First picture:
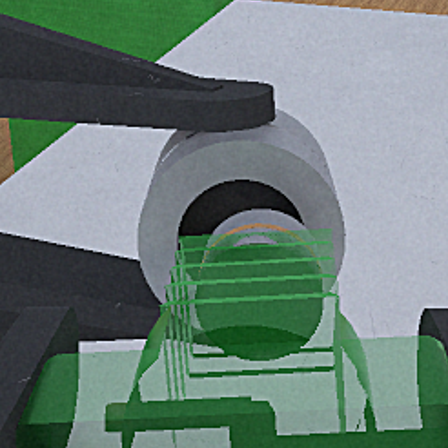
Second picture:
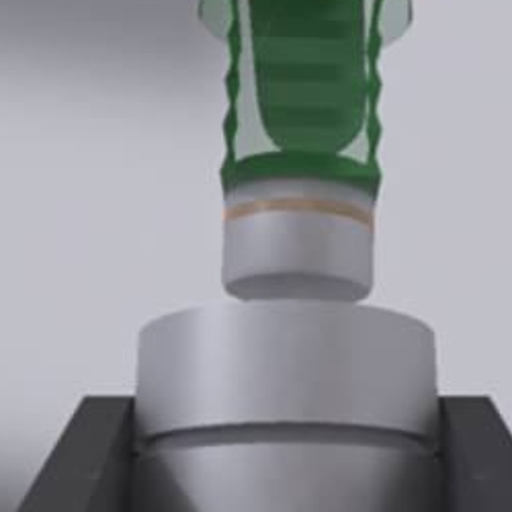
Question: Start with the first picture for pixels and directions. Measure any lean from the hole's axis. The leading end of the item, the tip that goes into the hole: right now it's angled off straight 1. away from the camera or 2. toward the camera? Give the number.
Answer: 2
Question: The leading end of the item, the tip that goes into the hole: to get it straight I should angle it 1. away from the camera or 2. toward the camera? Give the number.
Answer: 1
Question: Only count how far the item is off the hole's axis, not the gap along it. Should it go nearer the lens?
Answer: Yes
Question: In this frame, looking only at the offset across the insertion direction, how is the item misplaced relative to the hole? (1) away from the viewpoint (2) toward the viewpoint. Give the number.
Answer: 1
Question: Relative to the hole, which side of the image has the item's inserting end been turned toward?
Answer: Right
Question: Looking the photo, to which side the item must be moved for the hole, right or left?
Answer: Left
